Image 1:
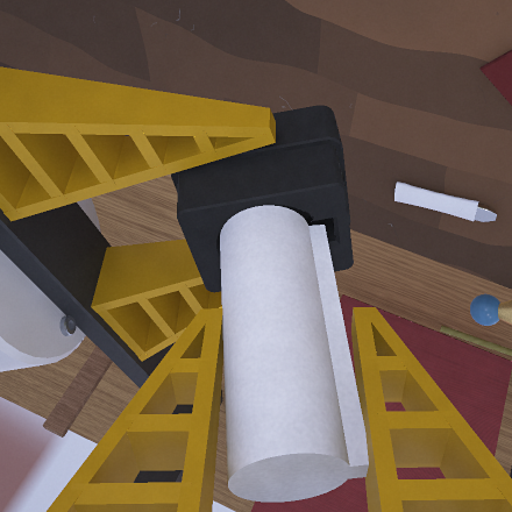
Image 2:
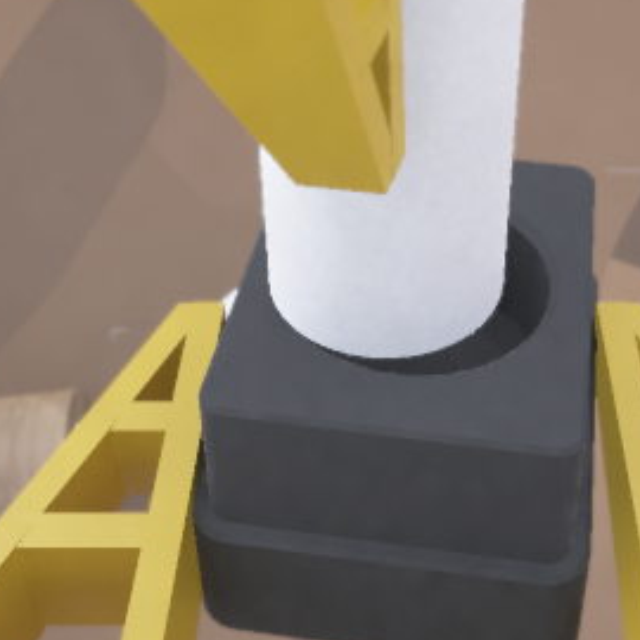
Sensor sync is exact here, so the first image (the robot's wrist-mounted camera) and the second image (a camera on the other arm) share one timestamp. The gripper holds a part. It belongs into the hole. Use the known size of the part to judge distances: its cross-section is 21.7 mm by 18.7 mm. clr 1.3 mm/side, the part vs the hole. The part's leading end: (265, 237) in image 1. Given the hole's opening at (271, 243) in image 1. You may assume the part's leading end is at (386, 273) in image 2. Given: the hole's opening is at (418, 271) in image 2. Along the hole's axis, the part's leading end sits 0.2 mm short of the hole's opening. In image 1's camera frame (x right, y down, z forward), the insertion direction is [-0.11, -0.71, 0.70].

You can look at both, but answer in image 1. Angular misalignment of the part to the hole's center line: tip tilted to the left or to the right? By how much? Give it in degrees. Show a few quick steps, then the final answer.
Tip at (265, 237)
30 mm back along its center line: (278, 366)
If it were straight, that would be at (278, 367)
The difference has a component of 0.4 px to the left
At about 5.79 px/mm, that's 0.4 / 5.79 = 0.1 mm
Its back end leans asin(0.1 / 30) = 0° that way
So: 0°
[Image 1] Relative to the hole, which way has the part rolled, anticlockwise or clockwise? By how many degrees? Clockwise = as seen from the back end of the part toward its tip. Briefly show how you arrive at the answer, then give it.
Across its tip, its midline runs from (212, 241) to (317, 232)
Matched to the hole, that would run from (213, 245) to (316, 228)
So it's rolled about 8° clockwise
So: clockwise, 8°
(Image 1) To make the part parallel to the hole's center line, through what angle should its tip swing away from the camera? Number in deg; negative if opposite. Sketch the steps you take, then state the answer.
If it were straight, the part would be seen about 49° from end-on
It's seen about 49° from end-on
Its back end leans 49 - 49 = 0°
So: 0
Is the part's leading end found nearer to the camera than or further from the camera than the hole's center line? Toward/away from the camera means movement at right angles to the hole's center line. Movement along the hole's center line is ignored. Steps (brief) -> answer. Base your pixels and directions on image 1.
Image 1: tip at (265, 237), hole at (271, 243)
Image 2: tip at (386, 273), hole at (418, 271)
Let g be the gap along the axis, d the offset away from image 1's camera, and s the offset to the right in image 1
s ≈ -1.1 mm
In image 1 it looks -1.4 mm out along the axis: 0.76 g + 0.65 d = -1.4
In image 2 it looks -2.6 mm across the axis (right is positive): 0.98 d + 0.21 s = -2.6
Solving: g = 0.2 mm, d = -2.4 mm
So: nearer
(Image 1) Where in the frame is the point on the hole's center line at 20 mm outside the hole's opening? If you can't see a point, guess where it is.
(280, 323)
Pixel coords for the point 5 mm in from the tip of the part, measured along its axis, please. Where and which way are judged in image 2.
(386, 225)
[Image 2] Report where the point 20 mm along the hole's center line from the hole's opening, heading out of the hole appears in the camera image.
(423, 60)
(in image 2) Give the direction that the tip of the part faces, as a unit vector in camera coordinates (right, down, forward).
[-0.01, 0.83, 0.56]
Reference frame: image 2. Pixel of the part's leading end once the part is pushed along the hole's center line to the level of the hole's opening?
(386, 275)
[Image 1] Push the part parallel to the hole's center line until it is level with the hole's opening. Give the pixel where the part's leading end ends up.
(265, 236)
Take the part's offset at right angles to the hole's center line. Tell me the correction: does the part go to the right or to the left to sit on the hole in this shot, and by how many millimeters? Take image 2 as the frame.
To the right, 2.6 millimeters
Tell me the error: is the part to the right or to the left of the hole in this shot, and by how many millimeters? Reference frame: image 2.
To the left, 2.6 millimeters
